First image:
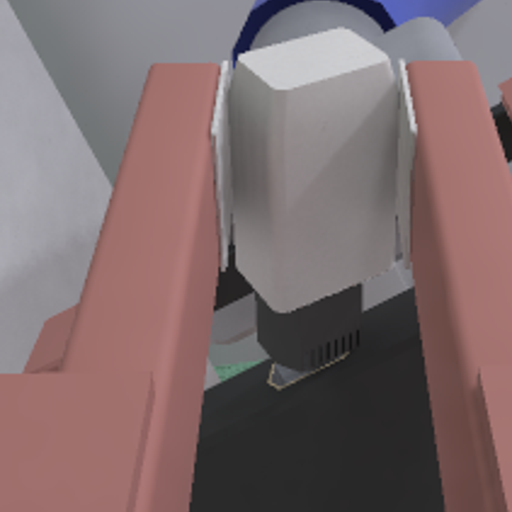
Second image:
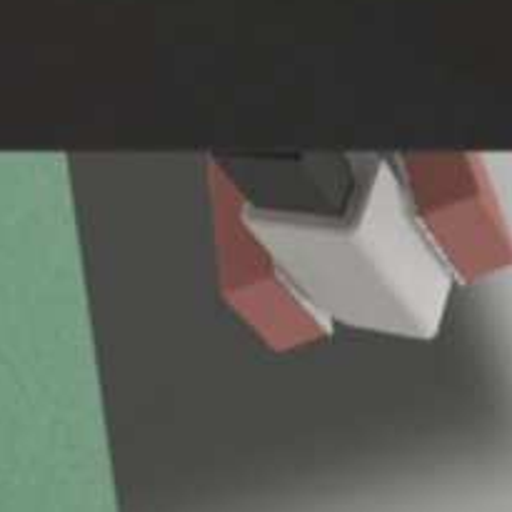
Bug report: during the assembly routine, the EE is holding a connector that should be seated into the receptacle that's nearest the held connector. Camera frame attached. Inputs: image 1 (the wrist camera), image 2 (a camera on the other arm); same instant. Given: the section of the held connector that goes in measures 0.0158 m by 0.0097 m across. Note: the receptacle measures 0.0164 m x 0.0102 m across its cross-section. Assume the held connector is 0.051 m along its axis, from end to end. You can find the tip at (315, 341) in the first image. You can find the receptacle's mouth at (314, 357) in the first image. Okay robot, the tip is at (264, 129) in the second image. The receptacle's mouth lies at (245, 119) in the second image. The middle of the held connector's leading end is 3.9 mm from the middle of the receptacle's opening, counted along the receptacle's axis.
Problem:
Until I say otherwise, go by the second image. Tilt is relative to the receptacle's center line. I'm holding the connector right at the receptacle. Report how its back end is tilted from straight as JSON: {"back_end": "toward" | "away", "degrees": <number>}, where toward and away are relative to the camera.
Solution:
{"back_end": "away", "degrees": 21}
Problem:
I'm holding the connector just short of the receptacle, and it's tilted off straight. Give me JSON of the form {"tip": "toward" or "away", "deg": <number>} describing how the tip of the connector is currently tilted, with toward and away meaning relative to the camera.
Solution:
{"tip": "toward", "deg": 21}
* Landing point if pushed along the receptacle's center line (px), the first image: (327, 361)
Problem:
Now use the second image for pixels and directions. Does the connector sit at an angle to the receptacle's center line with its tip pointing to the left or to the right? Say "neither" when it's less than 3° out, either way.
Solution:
Left
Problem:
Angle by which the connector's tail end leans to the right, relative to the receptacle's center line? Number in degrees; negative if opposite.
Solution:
28
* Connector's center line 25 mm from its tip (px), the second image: (335, 220)
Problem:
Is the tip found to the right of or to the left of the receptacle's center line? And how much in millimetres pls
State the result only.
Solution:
Right, 3 mm
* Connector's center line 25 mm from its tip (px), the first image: (314, 213)
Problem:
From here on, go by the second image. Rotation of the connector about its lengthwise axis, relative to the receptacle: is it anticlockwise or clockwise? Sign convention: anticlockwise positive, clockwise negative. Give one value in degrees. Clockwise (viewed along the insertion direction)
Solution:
31
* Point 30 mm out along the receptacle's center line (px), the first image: (221, 203)
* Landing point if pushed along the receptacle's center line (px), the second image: (264, 105)
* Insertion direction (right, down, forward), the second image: [0.00, -0.93, -0.37]
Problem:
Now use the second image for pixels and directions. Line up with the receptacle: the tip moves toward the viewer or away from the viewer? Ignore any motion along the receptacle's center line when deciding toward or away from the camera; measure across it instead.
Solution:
Toward
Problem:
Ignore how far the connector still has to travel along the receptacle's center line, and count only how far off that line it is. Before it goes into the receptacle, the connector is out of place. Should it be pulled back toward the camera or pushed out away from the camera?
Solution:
Pulled back
